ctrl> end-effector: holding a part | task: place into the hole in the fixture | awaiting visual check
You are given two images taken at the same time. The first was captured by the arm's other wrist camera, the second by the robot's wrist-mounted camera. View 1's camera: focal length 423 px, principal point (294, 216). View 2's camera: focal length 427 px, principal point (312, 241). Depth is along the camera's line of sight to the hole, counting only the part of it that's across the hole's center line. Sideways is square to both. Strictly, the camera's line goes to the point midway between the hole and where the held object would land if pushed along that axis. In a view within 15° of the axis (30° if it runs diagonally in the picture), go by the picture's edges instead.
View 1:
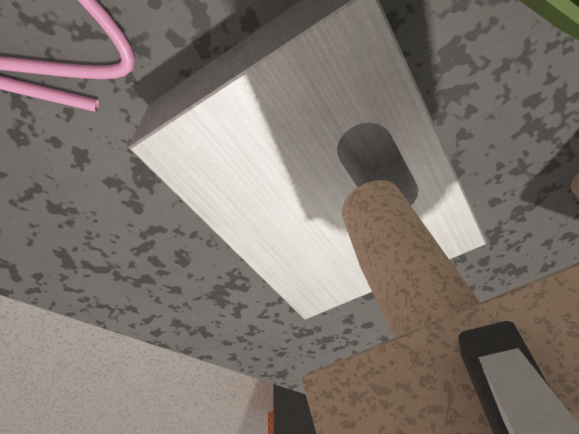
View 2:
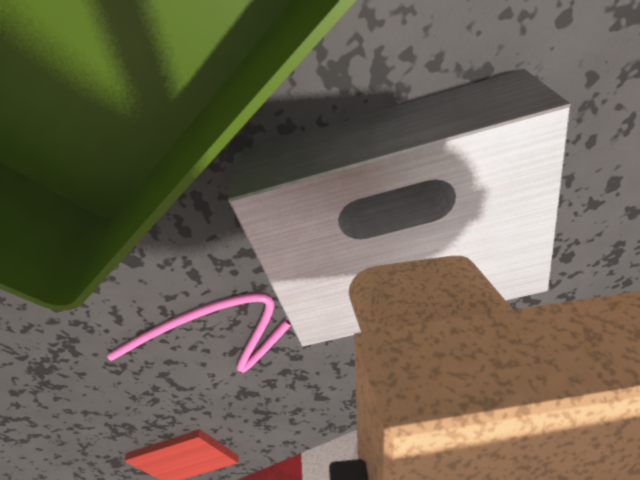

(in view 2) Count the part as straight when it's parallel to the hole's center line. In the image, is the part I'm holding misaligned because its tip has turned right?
No
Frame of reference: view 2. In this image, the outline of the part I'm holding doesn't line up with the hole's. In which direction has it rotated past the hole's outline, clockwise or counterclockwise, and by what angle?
Clockwise, 12.6°.
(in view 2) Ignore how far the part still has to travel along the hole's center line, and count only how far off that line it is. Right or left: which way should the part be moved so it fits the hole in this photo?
right
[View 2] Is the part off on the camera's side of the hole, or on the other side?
the other side
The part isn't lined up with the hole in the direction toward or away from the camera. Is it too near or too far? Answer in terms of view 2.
Too far
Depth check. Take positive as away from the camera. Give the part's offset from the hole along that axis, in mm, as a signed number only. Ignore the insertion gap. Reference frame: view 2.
+5.5
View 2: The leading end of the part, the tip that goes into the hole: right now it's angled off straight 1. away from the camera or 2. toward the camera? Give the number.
1
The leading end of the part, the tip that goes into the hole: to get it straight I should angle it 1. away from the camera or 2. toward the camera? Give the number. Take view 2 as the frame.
2
